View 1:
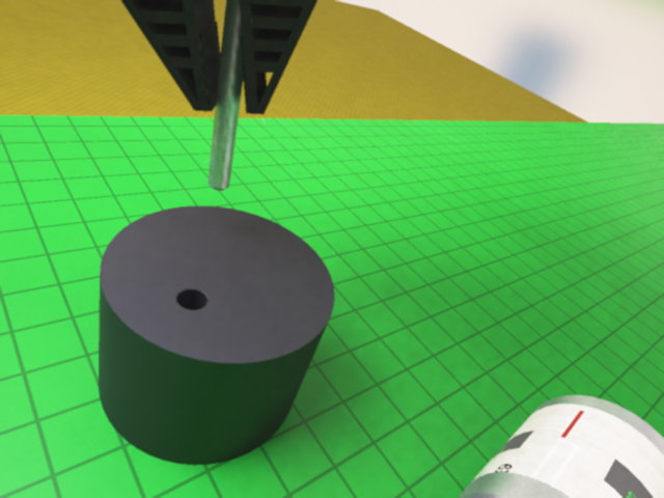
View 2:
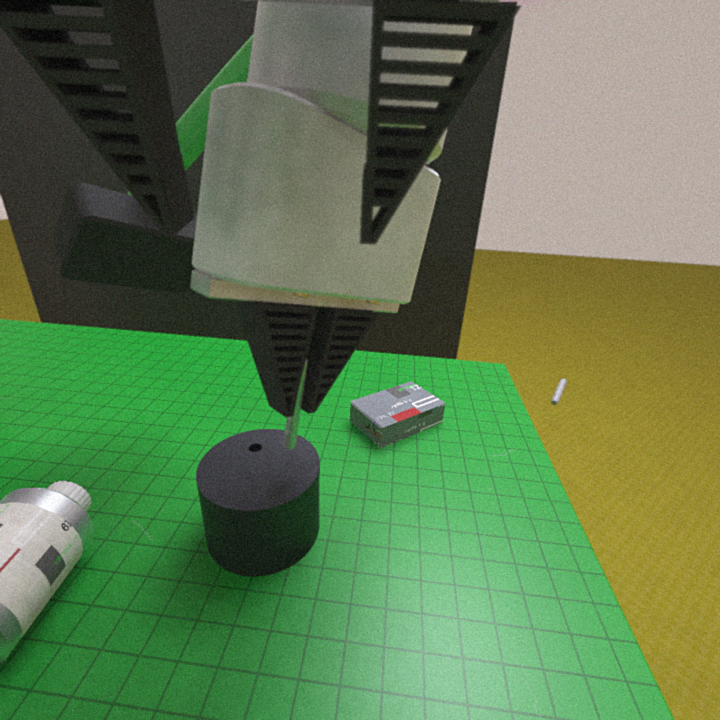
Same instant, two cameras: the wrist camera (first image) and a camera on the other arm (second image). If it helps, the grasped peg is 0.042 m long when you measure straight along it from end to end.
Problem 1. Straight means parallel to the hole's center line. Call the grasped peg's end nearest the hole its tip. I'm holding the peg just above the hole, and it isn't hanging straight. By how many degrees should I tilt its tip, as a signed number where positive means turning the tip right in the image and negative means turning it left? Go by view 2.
7°
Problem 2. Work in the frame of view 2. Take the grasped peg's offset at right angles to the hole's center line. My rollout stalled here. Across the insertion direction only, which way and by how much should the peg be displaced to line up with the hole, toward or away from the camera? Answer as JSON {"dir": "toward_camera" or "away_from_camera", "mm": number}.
{"dir": "away_from_camera", "mm": 19.3}
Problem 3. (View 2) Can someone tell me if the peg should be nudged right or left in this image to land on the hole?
It should be nudged left.
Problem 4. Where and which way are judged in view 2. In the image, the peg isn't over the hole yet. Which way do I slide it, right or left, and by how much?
Left, 14.6 mm
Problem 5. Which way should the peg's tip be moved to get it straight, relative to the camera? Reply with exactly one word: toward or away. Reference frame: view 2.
toward
